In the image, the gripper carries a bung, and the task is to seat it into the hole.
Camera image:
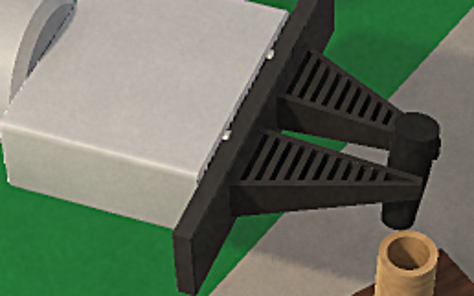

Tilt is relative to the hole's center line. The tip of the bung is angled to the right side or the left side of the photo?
It is angled to the left side.

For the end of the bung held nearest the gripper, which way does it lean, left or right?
right

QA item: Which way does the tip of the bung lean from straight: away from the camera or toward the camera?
The tip leans 10° toward the camera.

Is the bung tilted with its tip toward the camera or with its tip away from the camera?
It's tilted 10° with its tip toward the camera.

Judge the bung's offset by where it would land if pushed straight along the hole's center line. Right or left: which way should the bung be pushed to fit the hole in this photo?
It should be pushed to the right.

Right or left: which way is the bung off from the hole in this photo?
It's off to the left.

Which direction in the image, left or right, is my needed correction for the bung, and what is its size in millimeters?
Right, 4 mm
